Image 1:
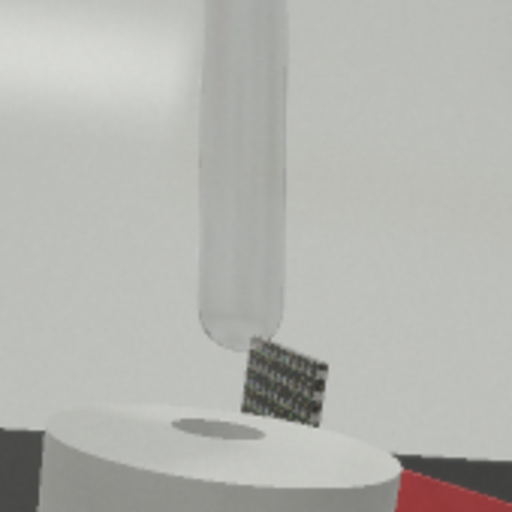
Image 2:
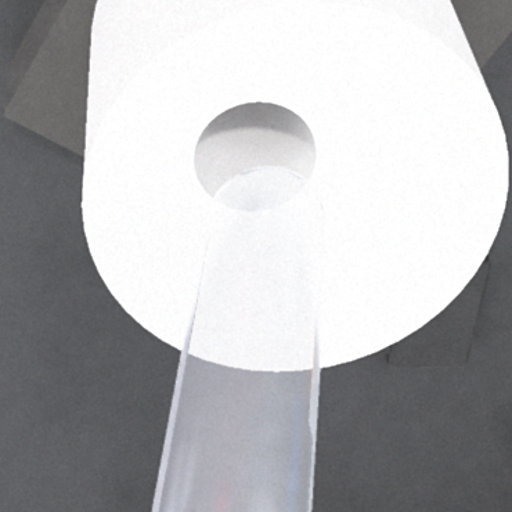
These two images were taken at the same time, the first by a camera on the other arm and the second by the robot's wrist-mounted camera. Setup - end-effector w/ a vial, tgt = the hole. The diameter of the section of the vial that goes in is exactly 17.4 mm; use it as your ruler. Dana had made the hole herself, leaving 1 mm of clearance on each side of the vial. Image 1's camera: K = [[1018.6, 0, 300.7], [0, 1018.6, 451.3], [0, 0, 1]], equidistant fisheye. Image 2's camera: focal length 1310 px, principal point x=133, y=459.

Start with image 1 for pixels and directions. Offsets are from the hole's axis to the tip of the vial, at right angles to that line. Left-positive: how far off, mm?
-2.3 mm

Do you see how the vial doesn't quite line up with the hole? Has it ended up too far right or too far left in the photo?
It's ended up too far right.

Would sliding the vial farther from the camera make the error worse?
Yes

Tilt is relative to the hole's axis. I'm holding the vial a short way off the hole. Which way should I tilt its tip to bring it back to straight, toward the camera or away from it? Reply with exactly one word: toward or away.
away

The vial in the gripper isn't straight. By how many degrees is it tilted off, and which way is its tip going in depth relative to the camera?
4°, tip toward the camera

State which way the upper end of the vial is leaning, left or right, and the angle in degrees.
Left, 7 degrees
